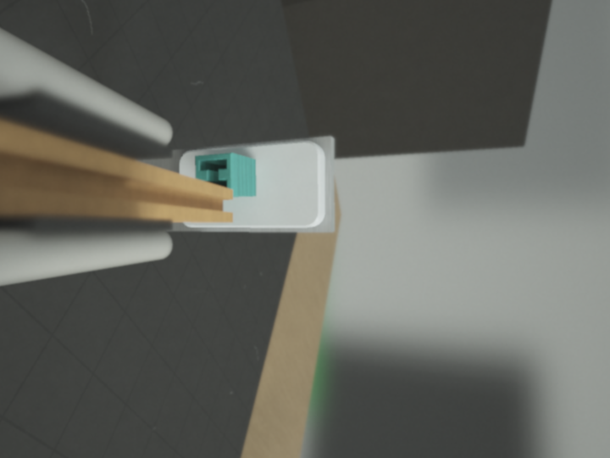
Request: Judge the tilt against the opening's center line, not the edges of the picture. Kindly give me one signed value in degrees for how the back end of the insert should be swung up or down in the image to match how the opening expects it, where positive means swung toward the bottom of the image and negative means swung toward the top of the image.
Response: +3°
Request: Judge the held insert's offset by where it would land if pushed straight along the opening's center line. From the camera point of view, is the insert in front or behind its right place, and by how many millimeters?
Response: In front, 8 mm
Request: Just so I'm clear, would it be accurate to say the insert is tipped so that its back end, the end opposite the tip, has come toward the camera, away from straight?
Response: Yes
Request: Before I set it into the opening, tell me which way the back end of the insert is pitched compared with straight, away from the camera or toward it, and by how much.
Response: Toward the camera by 7°
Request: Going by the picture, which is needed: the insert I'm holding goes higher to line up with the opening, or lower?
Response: higher
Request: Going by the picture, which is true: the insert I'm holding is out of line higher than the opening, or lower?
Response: lower
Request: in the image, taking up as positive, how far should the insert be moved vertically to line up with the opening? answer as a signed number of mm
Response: +9 mm
